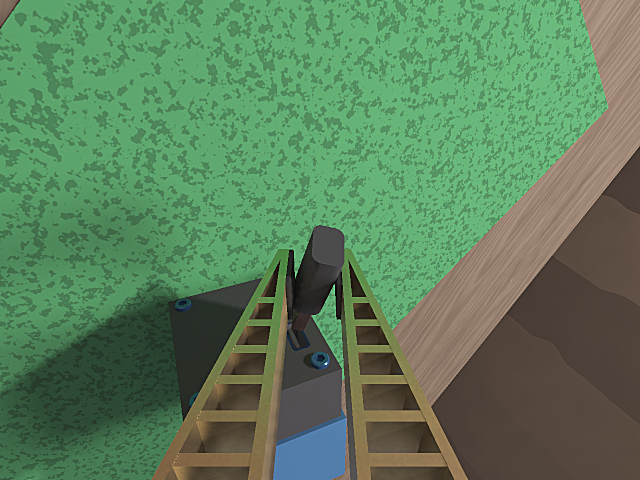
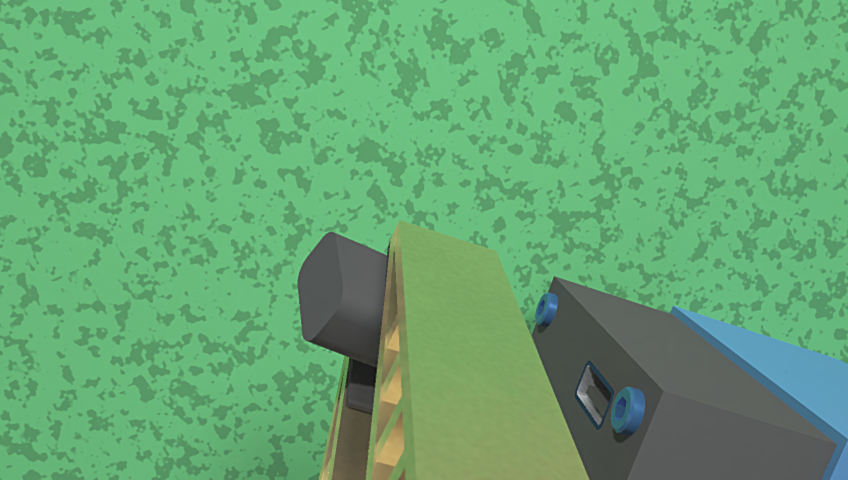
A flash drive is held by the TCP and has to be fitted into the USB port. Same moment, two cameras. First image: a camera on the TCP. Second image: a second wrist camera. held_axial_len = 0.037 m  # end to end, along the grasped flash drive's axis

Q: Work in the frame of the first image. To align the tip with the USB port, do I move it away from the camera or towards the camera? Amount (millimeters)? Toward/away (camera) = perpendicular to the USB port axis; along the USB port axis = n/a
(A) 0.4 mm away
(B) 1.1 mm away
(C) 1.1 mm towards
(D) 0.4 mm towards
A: B
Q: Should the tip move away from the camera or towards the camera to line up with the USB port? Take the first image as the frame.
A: Away
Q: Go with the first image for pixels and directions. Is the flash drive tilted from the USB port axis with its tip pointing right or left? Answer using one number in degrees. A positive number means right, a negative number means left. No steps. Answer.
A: -15
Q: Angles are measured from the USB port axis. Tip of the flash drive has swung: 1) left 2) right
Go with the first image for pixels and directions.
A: 1
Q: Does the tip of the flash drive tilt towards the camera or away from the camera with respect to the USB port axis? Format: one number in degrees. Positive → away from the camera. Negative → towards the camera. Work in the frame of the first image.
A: 16
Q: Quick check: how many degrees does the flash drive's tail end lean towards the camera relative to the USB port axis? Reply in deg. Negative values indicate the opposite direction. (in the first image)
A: 16
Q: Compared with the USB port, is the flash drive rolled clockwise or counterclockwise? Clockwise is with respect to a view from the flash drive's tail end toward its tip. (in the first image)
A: Clockwise
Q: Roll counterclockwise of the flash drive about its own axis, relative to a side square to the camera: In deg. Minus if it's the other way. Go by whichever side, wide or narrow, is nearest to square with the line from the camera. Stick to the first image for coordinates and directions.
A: 16
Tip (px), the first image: (298, 315)
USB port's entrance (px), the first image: (295, 335)
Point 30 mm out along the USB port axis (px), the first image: (291, 267)
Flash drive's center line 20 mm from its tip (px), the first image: (313, 280)
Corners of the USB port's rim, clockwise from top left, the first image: (283, 325), (296, 321), (308, 345), (295, 349)
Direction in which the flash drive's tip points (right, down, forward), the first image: [-0.26, 0.67, 0.70]
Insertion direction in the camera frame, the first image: [0.02, 0.85, 0.53]
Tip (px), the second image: (532, 370)
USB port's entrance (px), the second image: (593, 393)
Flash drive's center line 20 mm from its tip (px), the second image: (424, 327)
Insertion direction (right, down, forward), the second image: [0.94, 0.30, 0.16]
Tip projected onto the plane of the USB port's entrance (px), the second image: (598, 391)
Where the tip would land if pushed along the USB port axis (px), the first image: (300, 337)
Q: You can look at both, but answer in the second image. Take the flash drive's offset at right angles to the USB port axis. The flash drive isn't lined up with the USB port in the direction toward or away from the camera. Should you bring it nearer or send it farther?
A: Farther
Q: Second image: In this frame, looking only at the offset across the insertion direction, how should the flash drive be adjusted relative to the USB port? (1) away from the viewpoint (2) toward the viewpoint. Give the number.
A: 1
